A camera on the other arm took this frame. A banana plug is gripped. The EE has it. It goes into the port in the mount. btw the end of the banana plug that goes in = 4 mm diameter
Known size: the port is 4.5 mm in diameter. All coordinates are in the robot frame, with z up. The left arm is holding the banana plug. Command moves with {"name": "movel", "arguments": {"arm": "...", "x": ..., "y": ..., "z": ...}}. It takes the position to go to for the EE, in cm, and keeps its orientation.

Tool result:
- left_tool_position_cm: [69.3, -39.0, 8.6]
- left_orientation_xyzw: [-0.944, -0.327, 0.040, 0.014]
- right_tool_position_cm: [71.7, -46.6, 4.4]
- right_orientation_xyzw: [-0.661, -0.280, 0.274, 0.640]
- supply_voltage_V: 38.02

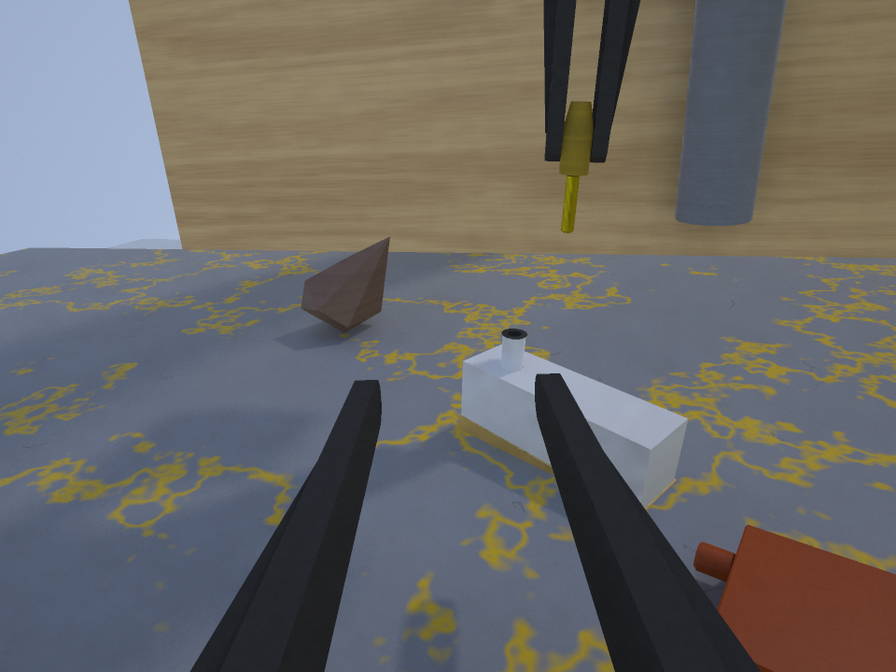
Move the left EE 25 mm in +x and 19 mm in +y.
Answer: {"name": "movel", "arguments": {"arm": "left", "x": 71.8, "y": -37.1, "z": 8.6}}
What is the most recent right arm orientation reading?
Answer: [-0.661, -0.280, 0.274, 0.640]
